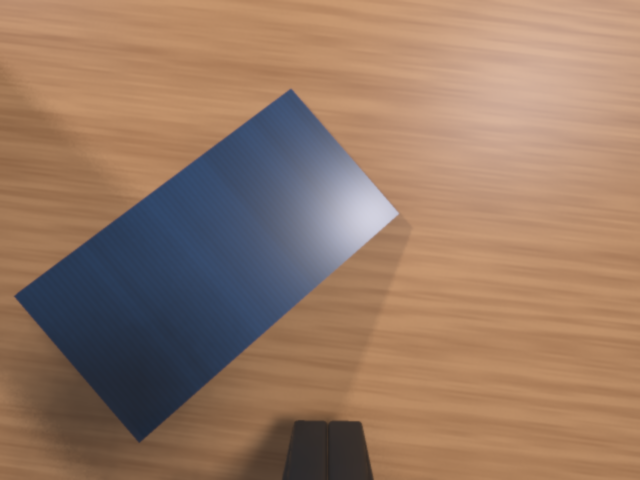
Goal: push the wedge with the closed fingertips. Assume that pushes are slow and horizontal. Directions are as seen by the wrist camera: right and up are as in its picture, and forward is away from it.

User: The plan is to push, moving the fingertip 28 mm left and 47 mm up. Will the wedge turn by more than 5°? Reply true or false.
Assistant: true

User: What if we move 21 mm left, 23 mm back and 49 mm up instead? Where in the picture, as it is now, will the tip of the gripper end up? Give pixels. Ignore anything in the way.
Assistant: (246, 299)

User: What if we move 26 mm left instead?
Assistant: (244, 444)
